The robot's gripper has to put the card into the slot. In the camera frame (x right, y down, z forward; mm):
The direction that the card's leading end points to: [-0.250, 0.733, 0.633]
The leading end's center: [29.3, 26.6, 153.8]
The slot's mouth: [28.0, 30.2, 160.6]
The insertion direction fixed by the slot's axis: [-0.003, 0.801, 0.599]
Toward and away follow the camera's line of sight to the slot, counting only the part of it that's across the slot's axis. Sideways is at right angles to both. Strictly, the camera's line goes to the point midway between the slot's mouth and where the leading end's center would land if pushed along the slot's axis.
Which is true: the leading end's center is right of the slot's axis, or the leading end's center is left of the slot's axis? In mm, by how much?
2.1 mm right
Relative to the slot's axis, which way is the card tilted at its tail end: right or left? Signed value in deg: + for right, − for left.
+15
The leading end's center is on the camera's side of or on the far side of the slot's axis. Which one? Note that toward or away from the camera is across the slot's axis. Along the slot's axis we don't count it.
camera's side
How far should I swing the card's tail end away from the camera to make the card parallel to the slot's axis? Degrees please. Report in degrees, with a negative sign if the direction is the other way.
0
